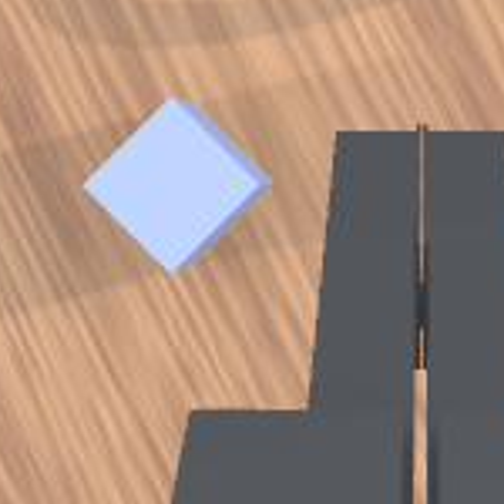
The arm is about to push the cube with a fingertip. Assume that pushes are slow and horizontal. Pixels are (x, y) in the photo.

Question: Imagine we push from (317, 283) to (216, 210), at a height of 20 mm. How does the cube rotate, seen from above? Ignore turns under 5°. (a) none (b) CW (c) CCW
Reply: a

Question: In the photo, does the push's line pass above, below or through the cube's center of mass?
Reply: Through it

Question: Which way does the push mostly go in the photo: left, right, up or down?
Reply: left
